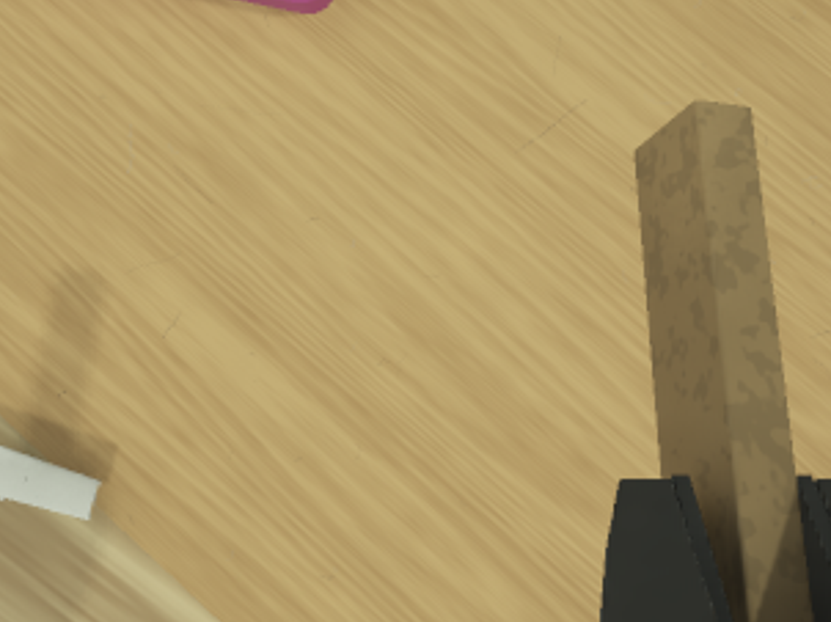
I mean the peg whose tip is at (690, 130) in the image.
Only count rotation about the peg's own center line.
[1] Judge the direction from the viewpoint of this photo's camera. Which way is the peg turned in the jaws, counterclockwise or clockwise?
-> Clockwise
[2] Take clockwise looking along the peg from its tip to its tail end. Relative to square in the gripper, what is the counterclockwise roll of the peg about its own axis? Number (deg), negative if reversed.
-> 18
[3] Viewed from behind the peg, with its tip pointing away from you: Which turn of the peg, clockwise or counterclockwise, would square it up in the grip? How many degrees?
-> 18° counterclockwise
